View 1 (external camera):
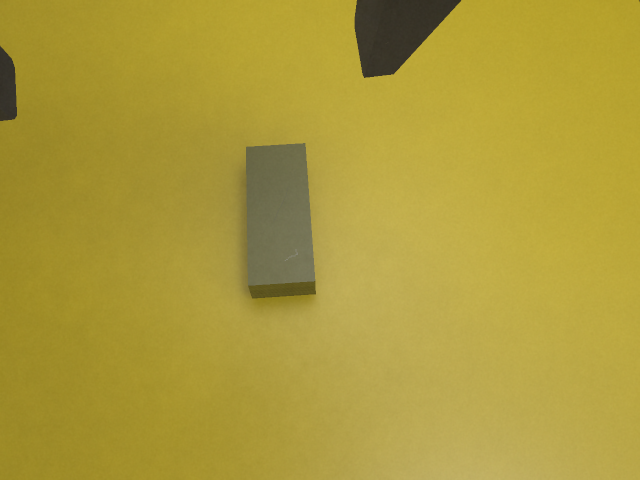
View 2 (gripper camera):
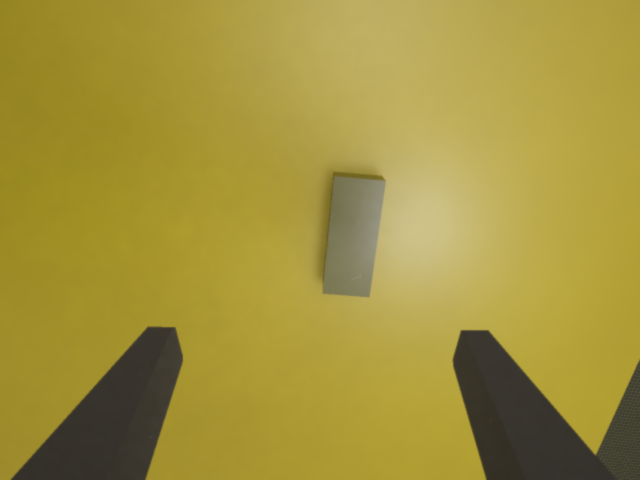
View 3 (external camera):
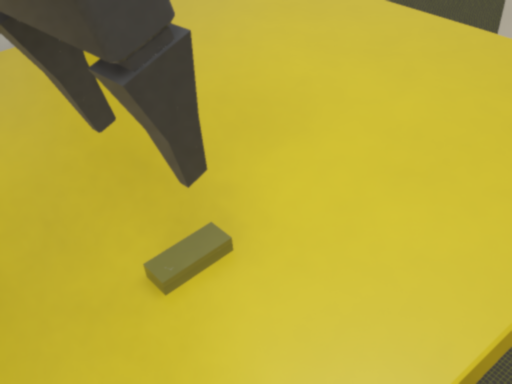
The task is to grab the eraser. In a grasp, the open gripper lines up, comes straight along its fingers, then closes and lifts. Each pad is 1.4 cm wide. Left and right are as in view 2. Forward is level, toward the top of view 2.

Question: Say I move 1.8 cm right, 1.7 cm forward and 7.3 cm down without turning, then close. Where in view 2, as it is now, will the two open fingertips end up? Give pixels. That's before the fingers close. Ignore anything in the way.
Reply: [274, 207] and [449, 209]

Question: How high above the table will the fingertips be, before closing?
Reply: 0.9 cm

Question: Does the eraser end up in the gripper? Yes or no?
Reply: Yes

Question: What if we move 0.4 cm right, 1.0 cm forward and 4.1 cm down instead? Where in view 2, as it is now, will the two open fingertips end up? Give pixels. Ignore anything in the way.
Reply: [224, 251] and [433, 254]

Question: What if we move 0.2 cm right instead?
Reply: [186, 341] and [463, 344]

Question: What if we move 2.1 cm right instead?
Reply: [261, 342] and [538, 344]

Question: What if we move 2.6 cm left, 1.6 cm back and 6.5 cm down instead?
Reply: [171, 287] and [342, 289]

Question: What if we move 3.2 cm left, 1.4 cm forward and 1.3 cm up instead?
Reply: [10, 317] and [337, 321]

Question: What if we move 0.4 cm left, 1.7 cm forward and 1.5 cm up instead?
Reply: [127, 312] and [469, 315]
